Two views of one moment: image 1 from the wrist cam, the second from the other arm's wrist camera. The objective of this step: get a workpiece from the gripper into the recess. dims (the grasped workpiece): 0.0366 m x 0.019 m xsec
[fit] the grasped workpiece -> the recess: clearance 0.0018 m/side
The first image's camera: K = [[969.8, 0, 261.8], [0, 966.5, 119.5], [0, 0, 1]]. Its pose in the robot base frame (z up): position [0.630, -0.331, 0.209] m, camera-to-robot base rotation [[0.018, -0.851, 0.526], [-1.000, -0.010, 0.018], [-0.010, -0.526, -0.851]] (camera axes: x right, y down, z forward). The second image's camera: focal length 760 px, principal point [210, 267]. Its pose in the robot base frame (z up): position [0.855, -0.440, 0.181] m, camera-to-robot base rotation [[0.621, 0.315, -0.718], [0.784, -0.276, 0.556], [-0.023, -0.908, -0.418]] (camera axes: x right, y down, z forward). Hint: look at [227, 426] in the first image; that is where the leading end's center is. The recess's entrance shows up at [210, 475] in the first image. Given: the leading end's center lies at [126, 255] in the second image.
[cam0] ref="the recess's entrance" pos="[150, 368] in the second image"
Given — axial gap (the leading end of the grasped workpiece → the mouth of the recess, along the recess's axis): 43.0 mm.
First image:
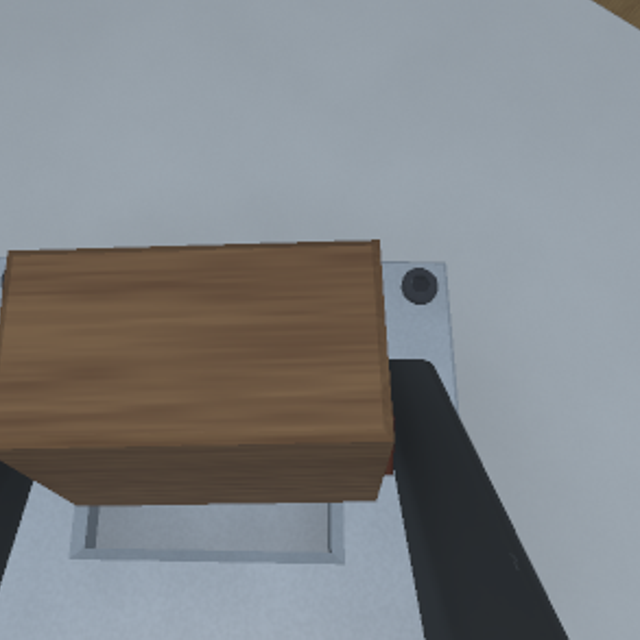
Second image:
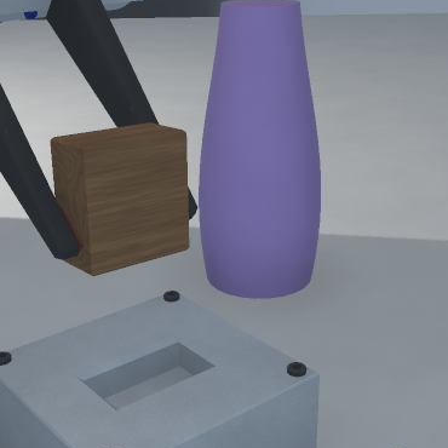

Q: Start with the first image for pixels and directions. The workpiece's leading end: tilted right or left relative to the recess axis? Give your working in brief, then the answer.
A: Leading end at [227, 426]
30 mm back along its center line: [199, 364]
If it were straight, that would be at [215, 350]
The difference has a component of 15.1 px left
At about 9.89 px/mm, that's 15.1 / 9.89 = 1.5 mm
Its upper end leans asin(1.5 / 30) = 3° that way, so its leading end points right
Answer: right
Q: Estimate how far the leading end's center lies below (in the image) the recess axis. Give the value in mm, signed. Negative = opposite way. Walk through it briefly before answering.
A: Leading end at [227, 426], recess at [210, 475]
Gap along the axis ≈ 43.0 mm
Pushed straight in, it lands at [237, 492]
Its miss has a component of 17.2 px down in the image
Scale that way ≈ 6.29 px/mm
Offset = 17.2 / 6.29 = 2.7 mm
Answer: 2.7
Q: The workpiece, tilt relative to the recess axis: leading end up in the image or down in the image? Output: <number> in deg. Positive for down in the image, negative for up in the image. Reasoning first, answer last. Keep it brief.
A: Leading end at [227, 426]
30 mm back along its center line: [199, 364]
If it were straight, that would be at [215, 350]
The difference has a component of 13.3 px down in the image
At about 9.67 px/mm, that's 13.3 / 9.67 = 1.4 mm
Its upper end leans asin(1.4 / 30) = 3° that way, so its leading end points up in the image
Answer: -3
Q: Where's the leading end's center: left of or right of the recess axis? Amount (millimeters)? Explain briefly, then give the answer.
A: Leading end at [227, 426], recess at [210, 475]
Gap along the axis ≈ 43.0 mm
Pushed straight in, it lands at [237, 492]
Its miss has a component of 27.8 px right
Scale that way ≈ 6.02 px/mm
Offset = 27.8 / 6.02 = 4.6 mm
Answer: right, 4.6 mm
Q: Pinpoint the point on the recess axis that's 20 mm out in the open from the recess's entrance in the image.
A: [202, 447]
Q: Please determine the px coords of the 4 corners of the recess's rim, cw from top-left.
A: [97, 405], [329, 409], [332, 550], [82, 546]
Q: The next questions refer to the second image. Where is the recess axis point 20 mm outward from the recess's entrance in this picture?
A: [147, 317]
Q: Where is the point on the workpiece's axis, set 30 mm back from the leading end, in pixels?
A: [121, 163]
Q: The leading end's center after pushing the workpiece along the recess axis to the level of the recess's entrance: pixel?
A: [134, 370]
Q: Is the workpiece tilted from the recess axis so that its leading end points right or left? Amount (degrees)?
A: left, 1°
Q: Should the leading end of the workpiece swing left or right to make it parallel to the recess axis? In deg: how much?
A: right, 1°
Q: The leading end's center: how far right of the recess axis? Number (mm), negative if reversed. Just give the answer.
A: -5.4
